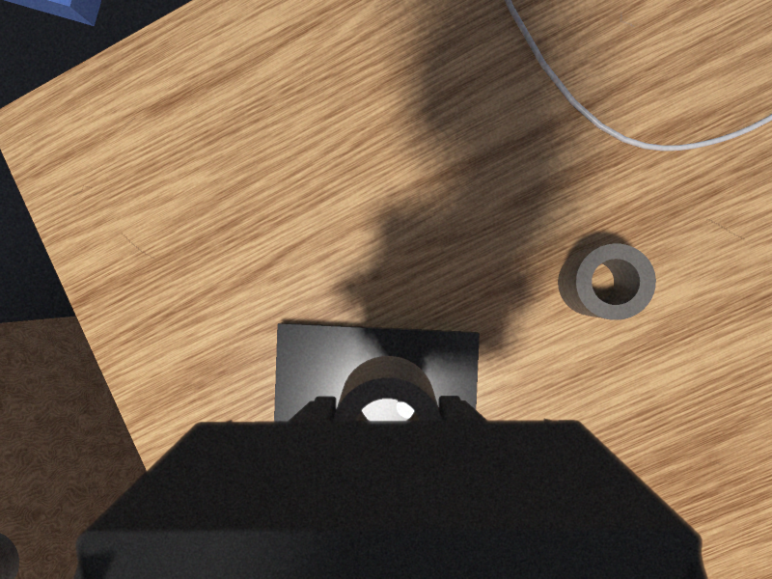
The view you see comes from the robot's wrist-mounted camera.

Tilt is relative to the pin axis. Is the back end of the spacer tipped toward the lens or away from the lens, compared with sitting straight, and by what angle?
Away from the lens, 7°
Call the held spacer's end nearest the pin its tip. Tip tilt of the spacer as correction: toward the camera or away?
As correction, the tip should be tilted 7° away from the camera.
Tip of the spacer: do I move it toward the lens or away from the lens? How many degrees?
Away from the lens, 7°
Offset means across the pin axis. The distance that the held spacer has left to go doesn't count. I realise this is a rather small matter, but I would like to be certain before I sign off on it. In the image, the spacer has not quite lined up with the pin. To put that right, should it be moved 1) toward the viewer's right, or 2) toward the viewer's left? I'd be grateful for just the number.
1
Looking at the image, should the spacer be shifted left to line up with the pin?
No
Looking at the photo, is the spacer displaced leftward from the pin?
Yes
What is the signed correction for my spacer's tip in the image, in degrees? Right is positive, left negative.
5°
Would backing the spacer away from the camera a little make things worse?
No
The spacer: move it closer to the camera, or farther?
Farther
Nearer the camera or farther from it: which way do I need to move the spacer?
Farther from it.
